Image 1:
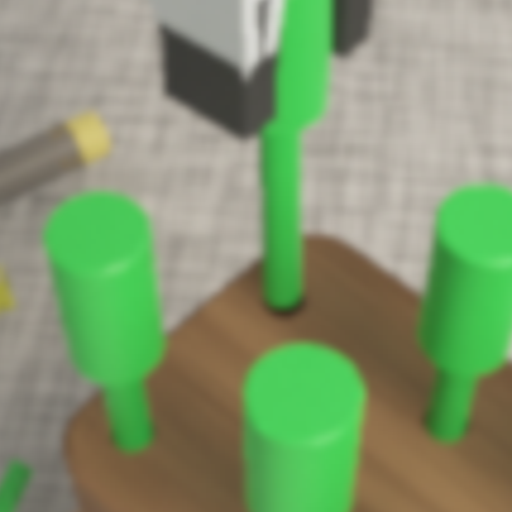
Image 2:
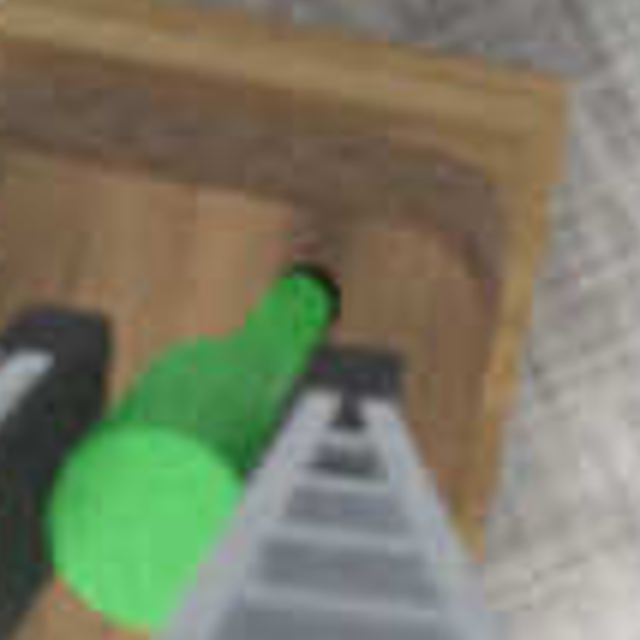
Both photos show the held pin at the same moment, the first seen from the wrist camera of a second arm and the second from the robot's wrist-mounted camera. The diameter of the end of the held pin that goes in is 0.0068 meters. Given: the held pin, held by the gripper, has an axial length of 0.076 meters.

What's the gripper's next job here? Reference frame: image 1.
It's lined up and straight, so guide it straight in.
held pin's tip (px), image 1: (281, 291)
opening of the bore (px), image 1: (283, 300)
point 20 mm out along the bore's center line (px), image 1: (284, 230)
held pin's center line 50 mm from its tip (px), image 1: (278, 91)
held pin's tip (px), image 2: (295, 307)
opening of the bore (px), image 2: (303, 301)
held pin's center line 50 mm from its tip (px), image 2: (212, 432)
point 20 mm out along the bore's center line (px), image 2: (277, 347)
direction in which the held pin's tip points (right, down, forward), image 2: [0.07, -0.17, 0.98]
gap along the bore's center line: 3.0 mm
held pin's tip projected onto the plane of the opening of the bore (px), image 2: (299, 301)
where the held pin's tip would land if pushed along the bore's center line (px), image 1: (281, 301)
